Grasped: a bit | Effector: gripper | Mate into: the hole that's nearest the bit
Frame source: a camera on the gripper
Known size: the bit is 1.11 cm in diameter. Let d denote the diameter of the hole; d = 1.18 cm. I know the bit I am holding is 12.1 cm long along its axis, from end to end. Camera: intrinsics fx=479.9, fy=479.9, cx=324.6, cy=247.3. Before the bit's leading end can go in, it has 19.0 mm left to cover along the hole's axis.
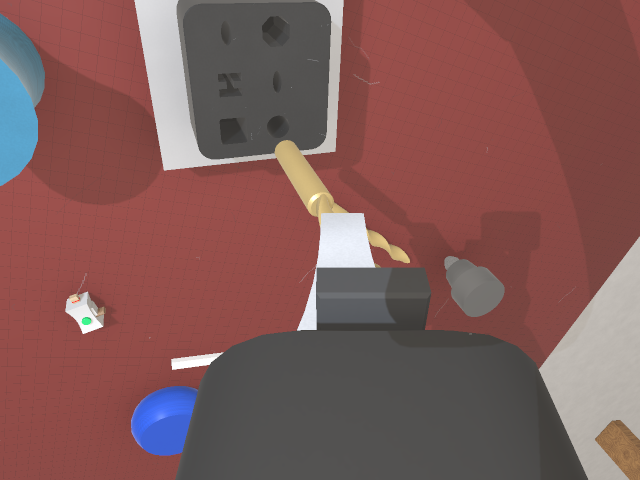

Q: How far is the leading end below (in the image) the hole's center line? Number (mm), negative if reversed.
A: 4

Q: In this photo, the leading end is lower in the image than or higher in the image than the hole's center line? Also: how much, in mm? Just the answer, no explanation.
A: 4 mm lower
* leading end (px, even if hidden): (285, 150)
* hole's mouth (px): (278, 127)
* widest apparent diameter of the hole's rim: 23 px
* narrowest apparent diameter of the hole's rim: 22 px
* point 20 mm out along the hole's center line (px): (288, 142)
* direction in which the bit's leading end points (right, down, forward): [-0.33, -0.56, 0.76]
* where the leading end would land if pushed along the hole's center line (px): (275, 135)
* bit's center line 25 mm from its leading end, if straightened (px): (300, 173)
